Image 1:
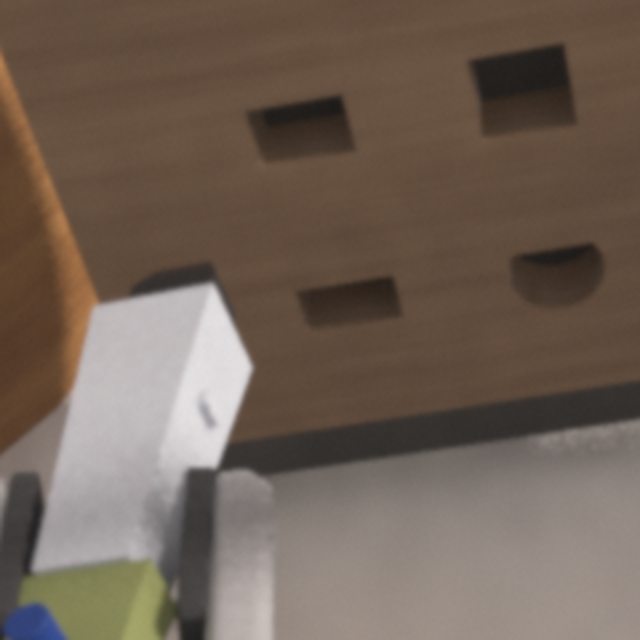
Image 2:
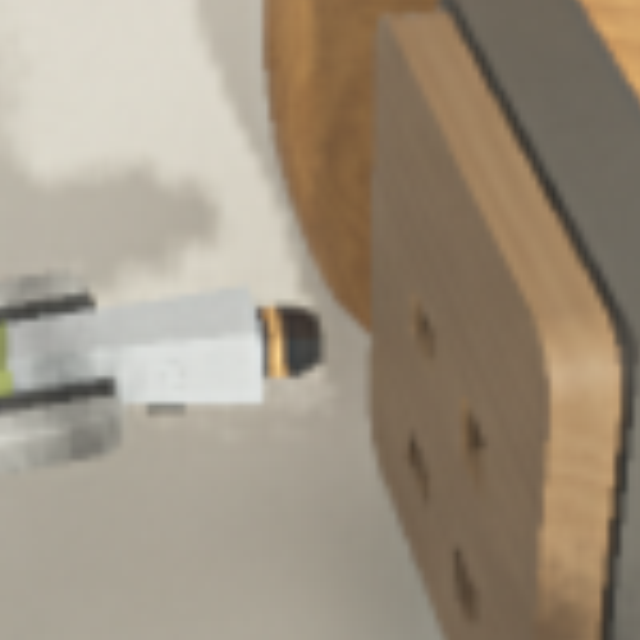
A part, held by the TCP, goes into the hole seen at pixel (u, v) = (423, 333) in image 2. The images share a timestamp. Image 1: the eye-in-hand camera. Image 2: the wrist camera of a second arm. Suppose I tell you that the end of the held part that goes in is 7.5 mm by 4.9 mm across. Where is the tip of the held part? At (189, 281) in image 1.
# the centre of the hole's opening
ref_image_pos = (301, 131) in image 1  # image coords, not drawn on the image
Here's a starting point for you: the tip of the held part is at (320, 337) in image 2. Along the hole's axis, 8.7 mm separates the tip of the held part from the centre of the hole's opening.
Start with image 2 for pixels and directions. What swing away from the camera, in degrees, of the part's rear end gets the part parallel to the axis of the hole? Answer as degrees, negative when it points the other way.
-3.9
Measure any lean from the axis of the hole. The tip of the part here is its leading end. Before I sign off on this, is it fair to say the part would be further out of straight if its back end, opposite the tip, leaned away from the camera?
Yes
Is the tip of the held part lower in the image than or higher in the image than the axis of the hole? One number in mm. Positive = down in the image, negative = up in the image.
-1.2
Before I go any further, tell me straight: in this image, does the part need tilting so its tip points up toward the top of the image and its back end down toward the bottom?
Yes
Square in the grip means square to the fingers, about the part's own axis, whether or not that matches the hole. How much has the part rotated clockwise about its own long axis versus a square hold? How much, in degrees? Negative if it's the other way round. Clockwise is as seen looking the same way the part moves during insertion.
-17.1
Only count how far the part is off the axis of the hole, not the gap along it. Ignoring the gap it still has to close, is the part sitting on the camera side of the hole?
No
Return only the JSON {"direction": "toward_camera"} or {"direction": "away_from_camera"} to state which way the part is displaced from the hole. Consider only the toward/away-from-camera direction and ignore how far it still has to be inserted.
{"direction": "away_from_camera"}
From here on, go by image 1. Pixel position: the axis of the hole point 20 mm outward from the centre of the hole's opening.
(288, 272)
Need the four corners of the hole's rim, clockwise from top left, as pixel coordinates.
(244, 111), (341, 94), (357, 151), (261, 167)
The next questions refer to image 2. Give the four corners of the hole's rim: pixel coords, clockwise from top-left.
(413, 288), (434, 336), (432, 379), (412, 331)
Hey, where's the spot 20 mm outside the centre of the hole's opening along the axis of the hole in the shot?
(241, 360)
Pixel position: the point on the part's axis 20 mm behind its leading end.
(142, 353)
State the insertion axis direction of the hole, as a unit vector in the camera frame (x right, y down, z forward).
[0.97, -0.14, 0.21]
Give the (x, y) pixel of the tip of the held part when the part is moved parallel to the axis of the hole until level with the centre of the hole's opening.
(396, 326)
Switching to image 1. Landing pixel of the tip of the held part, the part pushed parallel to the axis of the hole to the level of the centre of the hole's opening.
(199, 221)
